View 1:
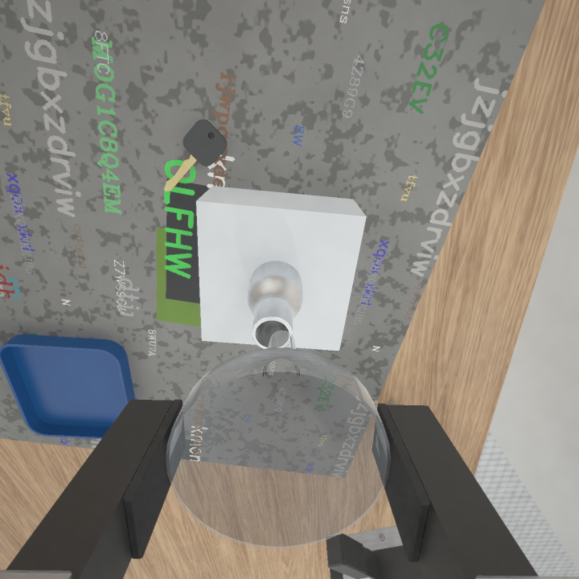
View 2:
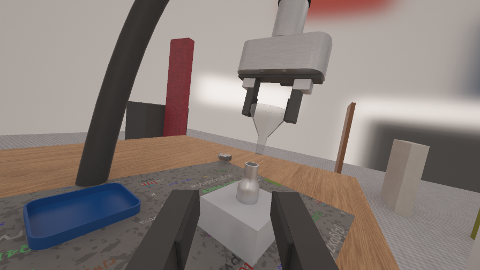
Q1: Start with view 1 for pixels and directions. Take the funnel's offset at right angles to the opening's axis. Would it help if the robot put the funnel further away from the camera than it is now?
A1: Yes
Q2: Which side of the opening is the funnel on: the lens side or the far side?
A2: the lens side
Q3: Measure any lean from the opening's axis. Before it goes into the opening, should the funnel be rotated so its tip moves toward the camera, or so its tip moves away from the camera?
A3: It should be rotated so its tip moves toward the camera.
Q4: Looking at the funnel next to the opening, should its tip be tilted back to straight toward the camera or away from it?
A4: Its tip should be tilted back toward the camera.
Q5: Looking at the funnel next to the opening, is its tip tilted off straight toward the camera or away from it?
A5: Its tip is tilted off away from the camera.
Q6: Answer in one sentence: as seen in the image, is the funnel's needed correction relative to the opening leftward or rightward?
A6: Its needed correction is leftward.
